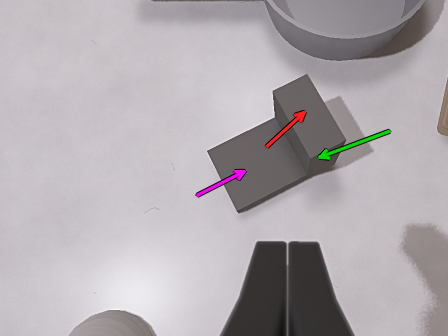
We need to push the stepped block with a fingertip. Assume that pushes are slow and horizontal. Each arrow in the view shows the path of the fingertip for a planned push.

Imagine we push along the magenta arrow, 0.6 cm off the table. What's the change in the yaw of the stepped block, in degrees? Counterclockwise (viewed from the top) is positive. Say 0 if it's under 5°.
0

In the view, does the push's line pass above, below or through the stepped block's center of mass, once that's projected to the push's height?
Through it

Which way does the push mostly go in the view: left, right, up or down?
right
